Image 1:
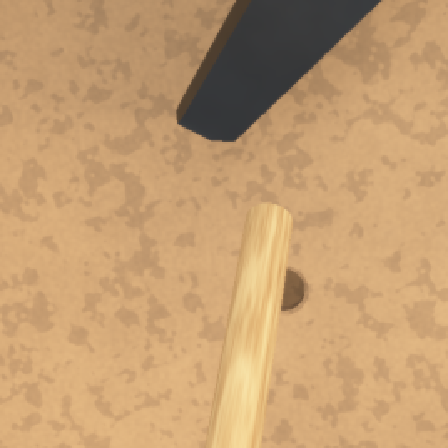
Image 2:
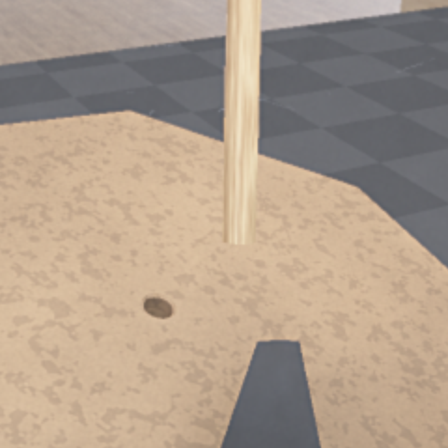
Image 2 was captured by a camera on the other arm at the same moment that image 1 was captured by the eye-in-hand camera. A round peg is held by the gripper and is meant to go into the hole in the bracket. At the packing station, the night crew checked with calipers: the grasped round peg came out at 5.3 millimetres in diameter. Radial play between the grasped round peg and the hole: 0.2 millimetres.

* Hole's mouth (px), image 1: (283, 290)
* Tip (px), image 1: (269, 221)
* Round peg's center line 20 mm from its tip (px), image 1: (248, 350)
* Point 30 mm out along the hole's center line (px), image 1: (266, 346)
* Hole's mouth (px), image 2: (158, 305)
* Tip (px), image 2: (238, 241)
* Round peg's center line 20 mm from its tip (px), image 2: (241, 115)
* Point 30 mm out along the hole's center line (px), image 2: (202, 177)
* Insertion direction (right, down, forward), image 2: [-0.25, 0.78, 0.57]
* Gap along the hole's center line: 0.0275 m
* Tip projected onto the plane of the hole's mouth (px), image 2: (193, 359)
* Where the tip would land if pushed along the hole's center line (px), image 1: (284, 187)
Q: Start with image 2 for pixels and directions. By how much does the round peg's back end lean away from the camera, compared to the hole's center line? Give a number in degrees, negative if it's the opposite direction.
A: 27
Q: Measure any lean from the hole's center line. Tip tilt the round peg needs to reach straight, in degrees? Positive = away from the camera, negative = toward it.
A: +27°
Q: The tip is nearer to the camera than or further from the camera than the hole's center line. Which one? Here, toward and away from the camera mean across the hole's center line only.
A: Nearer
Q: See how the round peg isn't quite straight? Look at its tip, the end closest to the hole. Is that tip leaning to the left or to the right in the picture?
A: Right
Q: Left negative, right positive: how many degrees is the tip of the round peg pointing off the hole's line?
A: 19°
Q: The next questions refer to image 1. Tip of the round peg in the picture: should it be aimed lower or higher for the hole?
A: lower
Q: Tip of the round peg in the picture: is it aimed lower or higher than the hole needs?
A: higher
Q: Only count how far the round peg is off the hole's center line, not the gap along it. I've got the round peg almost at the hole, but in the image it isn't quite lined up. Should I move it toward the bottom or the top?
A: bottom
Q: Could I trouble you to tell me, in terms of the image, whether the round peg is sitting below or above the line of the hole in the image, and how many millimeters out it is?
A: Above, 13.9 mm
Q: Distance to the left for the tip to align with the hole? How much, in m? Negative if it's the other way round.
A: 0.0003
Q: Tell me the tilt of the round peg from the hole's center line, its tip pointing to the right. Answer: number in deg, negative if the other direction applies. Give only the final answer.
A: 3
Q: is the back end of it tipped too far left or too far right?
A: left
